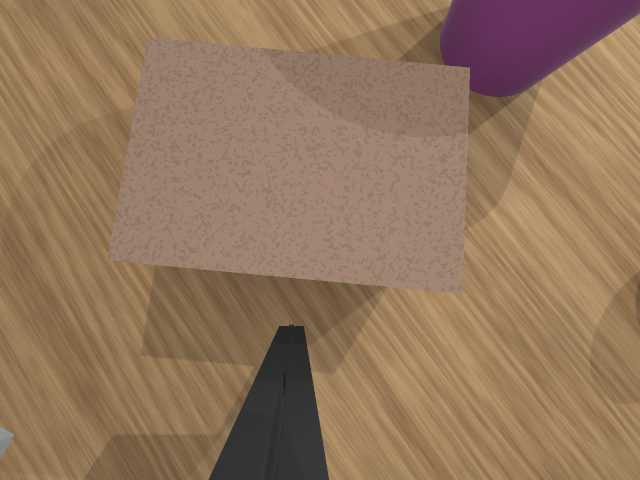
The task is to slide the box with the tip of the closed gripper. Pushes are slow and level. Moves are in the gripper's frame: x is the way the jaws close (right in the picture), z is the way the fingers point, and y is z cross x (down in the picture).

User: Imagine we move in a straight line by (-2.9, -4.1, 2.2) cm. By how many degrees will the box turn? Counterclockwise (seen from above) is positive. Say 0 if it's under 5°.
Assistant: -27
